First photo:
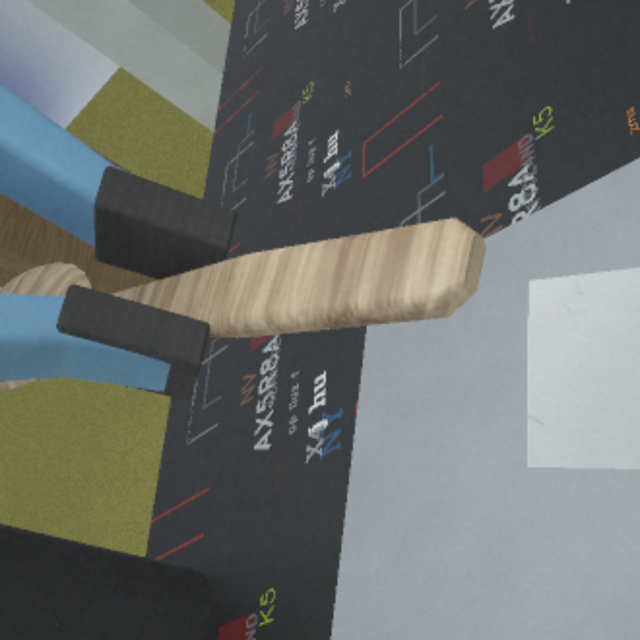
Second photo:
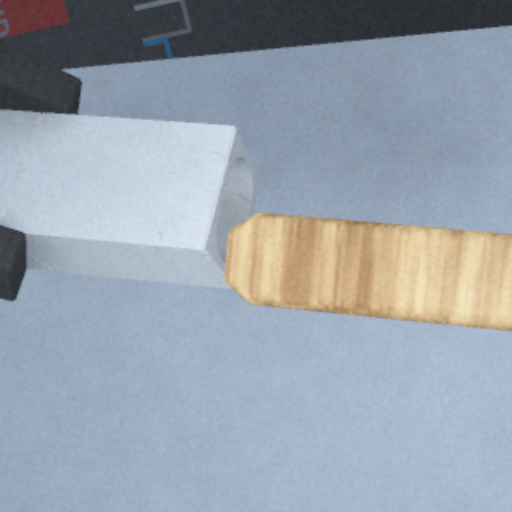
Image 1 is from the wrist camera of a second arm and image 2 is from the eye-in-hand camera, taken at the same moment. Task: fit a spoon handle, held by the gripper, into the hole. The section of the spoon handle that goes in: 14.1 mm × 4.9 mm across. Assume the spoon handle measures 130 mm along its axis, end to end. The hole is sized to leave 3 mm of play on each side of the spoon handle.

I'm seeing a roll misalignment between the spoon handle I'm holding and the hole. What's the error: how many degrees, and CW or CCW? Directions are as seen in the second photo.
18.3° CCW
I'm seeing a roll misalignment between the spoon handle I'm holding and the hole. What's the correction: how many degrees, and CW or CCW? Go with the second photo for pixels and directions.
18.3° CW
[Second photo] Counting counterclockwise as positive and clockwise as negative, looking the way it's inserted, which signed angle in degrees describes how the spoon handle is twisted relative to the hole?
18.3°
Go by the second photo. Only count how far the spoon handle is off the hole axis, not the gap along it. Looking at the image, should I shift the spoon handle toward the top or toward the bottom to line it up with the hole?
Shift it toward the top of the image.
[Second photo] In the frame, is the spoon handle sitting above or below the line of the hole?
Below
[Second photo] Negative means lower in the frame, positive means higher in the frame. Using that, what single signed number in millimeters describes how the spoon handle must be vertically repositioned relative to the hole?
+7.5 mm
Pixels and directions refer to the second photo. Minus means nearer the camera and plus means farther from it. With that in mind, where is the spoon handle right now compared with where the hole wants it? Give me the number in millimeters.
-15.9 mm
